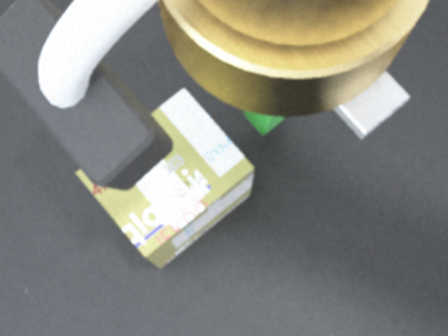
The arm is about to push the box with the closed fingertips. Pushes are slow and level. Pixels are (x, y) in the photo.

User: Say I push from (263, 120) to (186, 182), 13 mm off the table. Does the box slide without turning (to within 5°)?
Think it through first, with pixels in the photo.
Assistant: In the photo, it goes mostly left.
The center of mass is at (171, 185). Projected to the push's height, it's at (174, 191).
The push's line passes through the center of mass.
Pushing left, through the center of mass, slides it with almost no turn.
Answer: Yes.
